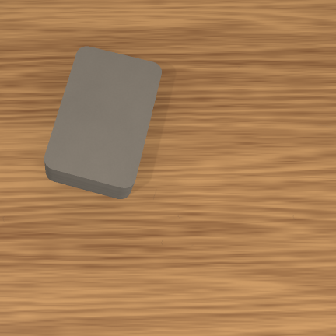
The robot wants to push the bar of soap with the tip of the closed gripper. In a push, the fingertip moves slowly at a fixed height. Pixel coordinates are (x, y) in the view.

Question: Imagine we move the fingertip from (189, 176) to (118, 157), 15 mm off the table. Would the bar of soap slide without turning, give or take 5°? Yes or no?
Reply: No
